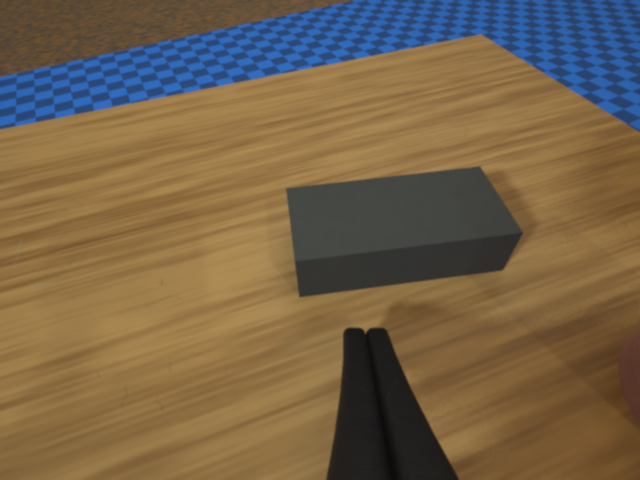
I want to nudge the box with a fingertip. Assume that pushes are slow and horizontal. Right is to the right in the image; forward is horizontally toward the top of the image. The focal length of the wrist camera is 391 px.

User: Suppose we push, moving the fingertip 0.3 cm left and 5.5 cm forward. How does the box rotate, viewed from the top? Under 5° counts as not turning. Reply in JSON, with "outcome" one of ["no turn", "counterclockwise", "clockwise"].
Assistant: {"outcome": "clockwise"}
